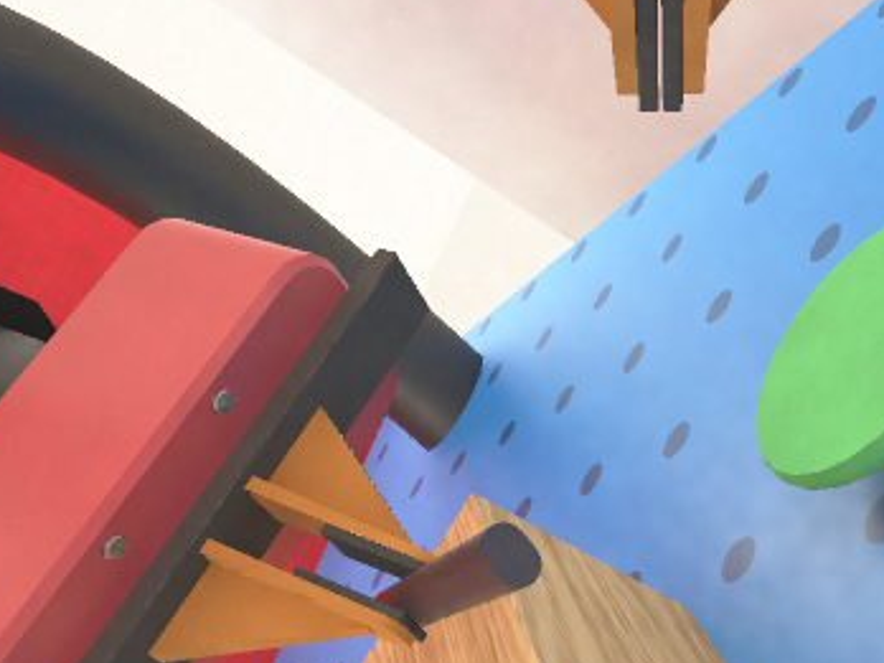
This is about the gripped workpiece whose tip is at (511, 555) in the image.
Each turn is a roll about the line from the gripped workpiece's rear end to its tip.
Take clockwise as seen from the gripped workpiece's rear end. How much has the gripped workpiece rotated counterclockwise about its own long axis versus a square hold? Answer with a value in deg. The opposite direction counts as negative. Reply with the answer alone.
+19

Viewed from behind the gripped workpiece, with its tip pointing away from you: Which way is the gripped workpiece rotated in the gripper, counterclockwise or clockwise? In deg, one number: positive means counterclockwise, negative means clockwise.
+19
